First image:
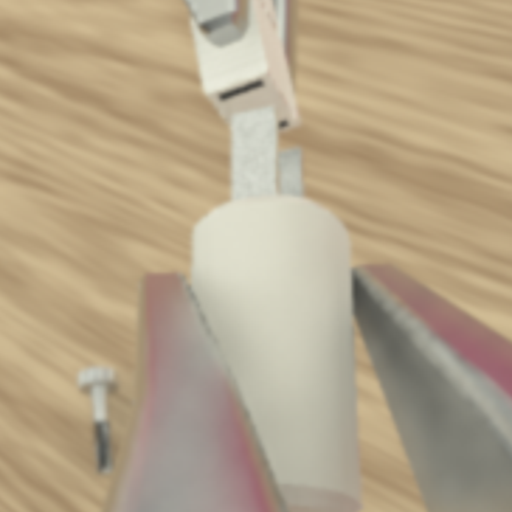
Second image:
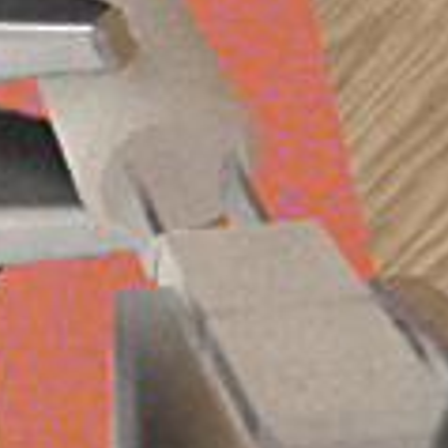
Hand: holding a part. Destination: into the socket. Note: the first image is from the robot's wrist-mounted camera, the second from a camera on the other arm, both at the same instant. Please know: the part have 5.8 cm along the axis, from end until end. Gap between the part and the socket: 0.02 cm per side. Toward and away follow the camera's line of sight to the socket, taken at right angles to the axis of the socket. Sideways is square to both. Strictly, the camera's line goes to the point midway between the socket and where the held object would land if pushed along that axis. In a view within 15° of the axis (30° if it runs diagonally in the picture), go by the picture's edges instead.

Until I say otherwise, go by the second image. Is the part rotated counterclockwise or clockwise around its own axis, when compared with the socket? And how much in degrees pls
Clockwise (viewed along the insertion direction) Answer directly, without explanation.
Counterclockwise, 1°
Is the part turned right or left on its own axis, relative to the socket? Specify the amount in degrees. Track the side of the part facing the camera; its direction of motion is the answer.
Right, 1°
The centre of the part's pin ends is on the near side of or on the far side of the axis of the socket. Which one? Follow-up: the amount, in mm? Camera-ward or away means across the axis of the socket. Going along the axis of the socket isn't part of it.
Far side, 0.9 mm
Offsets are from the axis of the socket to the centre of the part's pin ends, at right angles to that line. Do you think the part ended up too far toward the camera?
No
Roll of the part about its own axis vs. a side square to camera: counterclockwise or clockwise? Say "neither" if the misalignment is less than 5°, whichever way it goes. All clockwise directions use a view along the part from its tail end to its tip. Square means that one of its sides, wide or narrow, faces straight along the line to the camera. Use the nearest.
Counterclockwise
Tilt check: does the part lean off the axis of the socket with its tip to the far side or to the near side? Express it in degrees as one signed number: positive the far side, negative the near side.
9
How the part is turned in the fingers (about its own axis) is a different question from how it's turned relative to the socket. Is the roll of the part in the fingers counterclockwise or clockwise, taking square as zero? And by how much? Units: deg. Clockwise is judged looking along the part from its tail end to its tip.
Counterclockwise, 29°
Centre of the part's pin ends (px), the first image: [268, 132]
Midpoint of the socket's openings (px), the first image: [254, 110]
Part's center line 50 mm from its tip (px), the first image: [274, 461]
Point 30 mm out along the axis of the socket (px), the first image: [291, 287]
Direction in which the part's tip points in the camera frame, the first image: [0.08, -0.92, 0.38]
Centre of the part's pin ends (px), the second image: [211, 253]
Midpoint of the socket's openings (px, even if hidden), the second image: [234, 262]
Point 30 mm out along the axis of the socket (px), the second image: [166, 150]
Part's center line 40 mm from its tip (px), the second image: [125, 74]
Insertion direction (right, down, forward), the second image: [0.12, 0.52, -0.85]
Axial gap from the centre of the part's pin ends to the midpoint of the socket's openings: 5.1 mm
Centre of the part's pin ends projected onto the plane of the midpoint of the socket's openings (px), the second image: [224, 275]
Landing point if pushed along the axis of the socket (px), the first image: [262, 103]
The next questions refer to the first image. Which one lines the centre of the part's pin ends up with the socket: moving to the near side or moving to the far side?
Far side
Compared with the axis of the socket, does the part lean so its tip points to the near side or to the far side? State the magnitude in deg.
0°
